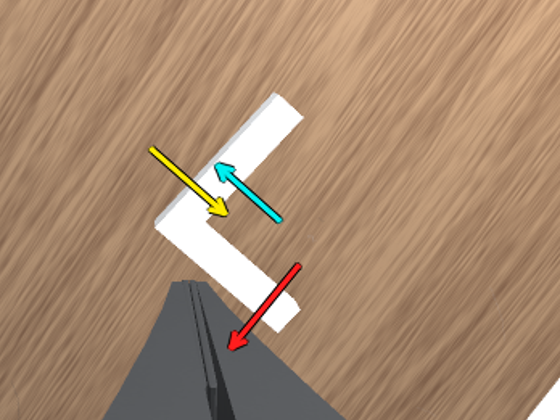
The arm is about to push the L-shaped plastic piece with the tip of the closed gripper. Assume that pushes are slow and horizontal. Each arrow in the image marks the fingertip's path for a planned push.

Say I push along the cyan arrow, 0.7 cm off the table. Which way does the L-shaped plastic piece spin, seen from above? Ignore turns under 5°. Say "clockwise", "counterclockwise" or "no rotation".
counterclockwise
